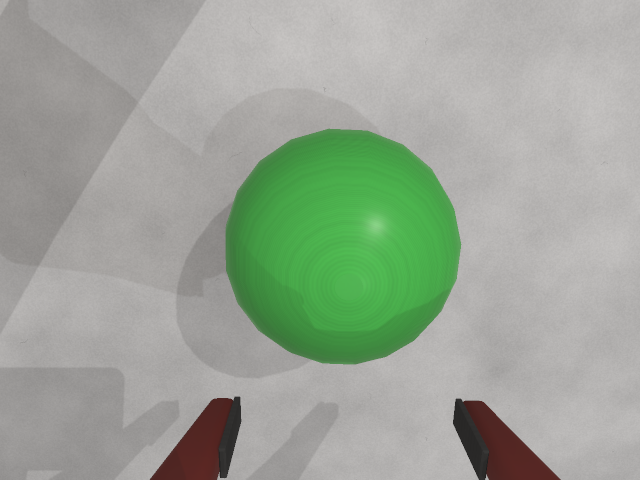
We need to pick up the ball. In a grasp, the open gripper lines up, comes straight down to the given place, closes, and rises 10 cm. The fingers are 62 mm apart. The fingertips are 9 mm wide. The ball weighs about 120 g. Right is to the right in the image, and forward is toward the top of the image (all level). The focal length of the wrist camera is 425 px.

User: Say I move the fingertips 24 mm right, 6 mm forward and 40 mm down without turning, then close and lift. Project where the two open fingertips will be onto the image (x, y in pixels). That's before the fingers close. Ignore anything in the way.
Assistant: [322, 327] and [484, 329]

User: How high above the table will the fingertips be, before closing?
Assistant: 21 mm

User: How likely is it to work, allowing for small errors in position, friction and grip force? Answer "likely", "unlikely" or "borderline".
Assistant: unlikely

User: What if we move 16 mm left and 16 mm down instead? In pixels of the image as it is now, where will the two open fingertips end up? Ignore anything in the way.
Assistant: [200, 377] and [389, 379]

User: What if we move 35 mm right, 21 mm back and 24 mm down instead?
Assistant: [353, 416] and [525, 417]
